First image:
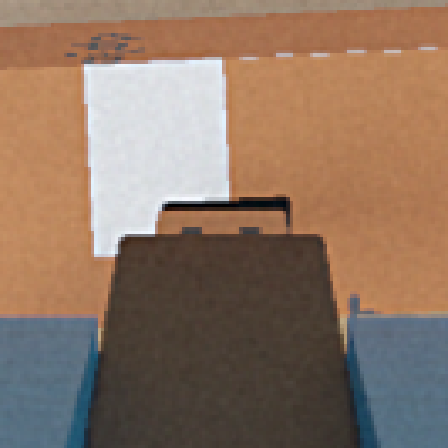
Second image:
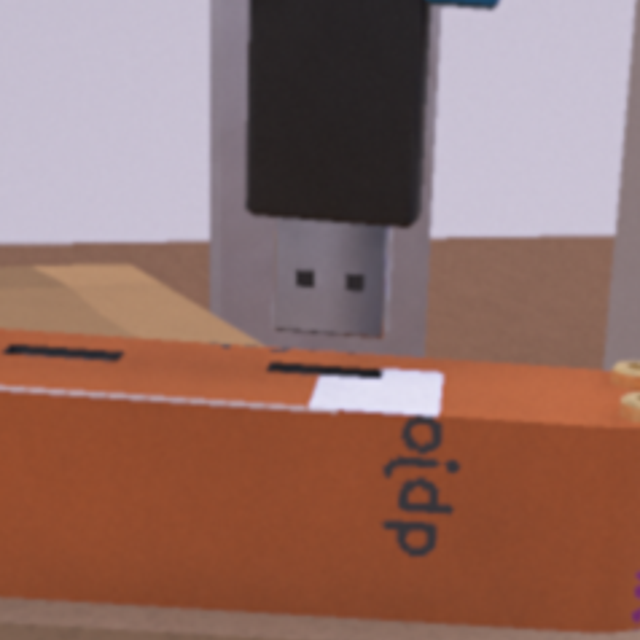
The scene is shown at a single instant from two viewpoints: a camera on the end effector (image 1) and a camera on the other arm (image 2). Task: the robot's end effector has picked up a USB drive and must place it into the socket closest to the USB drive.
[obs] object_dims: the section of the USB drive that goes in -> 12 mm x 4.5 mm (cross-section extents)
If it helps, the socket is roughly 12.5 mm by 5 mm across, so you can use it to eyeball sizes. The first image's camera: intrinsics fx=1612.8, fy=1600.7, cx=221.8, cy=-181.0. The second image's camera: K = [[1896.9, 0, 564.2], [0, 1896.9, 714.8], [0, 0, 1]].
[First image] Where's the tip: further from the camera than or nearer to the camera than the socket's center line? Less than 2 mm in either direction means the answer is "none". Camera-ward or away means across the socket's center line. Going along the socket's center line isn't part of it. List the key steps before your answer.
The first image: tip at (221, 233), socket at (226, 224)
The second image: tip at (330, 331), socket at (325, 370)
Let g be the gap along the axis, d the offset away from the first image's camera, and s the offset to the right in the first image
s ≈ -0.5 mm
In the first image it looks 0.8 mm out along the axis: 0.3 g + 0.95 d + 0.01 s = 0.8
In the second image it looks 4.3 mm out along the axis: 0.97 g + 0.23 d + 0.03 s = 4.3
Solving: g = 4.6 mm, d = -0.6 mm
Answer: none
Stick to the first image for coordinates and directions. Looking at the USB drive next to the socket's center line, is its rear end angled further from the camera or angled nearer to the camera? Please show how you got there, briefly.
If it were straight, the USB drive would be seen about 18° from end-on
It's seen about 20° from end-on
Its rear end leans 20 - 18 = 2° further from the camera, so its tip points nearer to the camera
Answer: further
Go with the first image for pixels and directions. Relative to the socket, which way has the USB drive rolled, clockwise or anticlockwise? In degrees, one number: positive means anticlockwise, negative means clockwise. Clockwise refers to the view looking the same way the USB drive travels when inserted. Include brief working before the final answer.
Across its tip, its midline runs from (156, 233) to (285, 233)
Matched to the socket, that would run from (156, 236) to (285, 230)
So it's rolled about 3° clockwise
Answer: -3
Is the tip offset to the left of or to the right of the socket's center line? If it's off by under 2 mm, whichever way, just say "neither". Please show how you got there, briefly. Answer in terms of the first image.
Tip at (221, 233), socket at (226, 224)
Gap along the axis ≈ 4.5 mm
Pushed straight in, it lands at (220, 218)
Its miss has a component of 5.3 px to the left
Scale that way ≈ 10.42 px/mm
Offset = 5.3 / 10.42 = 0.5 mm
Answer: neither
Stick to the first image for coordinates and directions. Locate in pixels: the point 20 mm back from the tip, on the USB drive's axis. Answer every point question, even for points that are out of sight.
(221, 319)
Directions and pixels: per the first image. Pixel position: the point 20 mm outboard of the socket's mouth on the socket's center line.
(227, 298)
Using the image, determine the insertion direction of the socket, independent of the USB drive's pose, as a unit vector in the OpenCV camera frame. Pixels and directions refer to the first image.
[0.00, -0.06, 1.00]
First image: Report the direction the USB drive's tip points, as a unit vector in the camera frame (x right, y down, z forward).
[0.00, -0.10, 1.00]
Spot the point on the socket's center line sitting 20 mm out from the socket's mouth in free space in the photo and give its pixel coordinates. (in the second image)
(330, 183)
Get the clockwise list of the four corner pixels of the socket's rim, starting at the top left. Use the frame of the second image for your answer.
(270, 361), (384, 369), (381, 380), (265, 372)
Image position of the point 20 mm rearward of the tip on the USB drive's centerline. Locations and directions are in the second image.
(337, 139)
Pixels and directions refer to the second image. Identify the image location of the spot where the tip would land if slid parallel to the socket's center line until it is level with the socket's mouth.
(329, 372)
